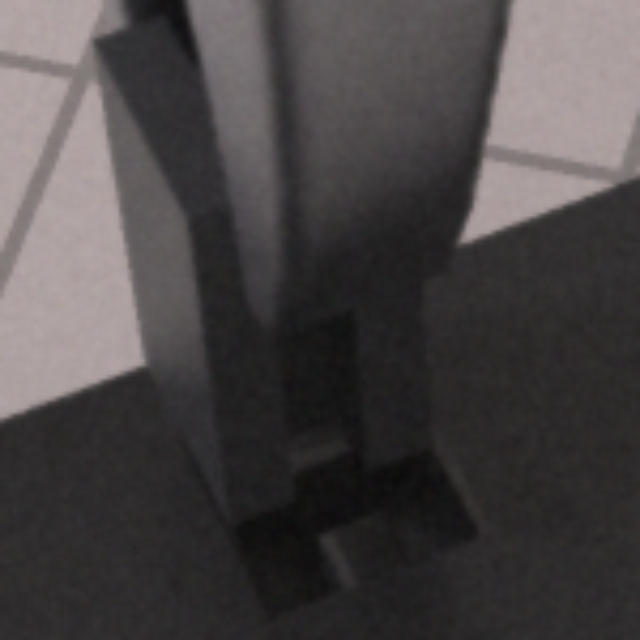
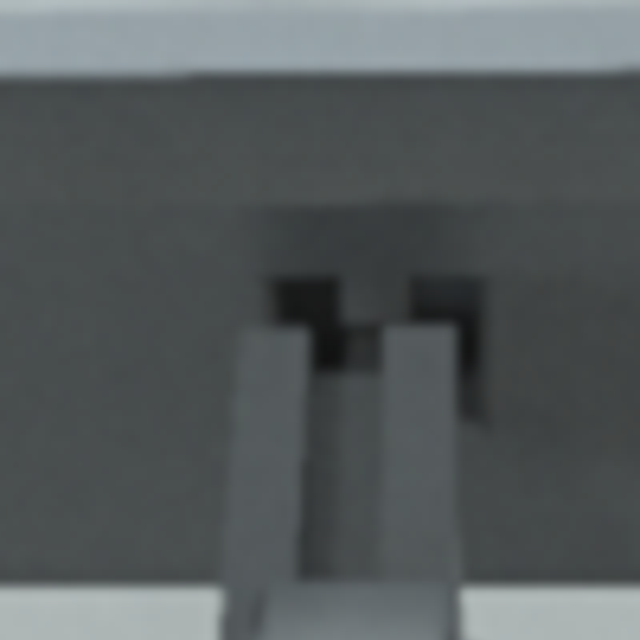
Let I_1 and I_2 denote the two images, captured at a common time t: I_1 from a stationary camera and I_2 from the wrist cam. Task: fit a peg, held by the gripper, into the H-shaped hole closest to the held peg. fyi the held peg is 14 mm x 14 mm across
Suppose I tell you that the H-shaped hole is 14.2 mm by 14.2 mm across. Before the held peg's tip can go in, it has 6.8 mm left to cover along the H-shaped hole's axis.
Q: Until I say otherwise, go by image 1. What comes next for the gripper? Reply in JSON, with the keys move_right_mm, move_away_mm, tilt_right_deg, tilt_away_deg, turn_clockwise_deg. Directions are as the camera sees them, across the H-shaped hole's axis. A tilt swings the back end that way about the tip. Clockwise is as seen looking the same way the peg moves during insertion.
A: {"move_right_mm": 2.2, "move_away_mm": -2.3, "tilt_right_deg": -2, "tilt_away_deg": 3, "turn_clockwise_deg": 1}

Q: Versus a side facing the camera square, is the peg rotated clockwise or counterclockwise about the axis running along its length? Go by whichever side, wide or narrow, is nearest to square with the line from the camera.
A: Counterclockwise
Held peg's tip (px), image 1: (287, 402)
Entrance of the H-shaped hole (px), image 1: (335, 486)
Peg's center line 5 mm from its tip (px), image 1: (282, 359)
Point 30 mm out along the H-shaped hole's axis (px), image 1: (291, 203)
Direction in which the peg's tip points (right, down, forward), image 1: [-0.04, 0.49, 0.87]
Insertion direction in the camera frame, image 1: [-0.01, 0.52, 0.85]
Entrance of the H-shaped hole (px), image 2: (378, 358)
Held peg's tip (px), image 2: (352, 399)
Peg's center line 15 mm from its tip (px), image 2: (347, 577)
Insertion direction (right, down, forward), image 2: [0.01, -0.63, 0.78]
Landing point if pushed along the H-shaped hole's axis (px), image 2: (355, 329)
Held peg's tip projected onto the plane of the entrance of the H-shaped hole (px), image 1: (297, 462)

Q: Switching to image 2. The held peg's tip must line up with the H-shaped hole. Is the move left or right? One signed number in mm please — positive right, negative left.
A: 2

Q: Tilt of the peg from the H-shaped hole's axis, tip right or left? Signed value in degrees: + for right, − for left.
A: -1

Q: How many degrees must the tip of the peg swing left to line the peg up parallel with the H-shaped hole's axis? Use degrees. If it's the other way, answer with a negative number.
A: -1
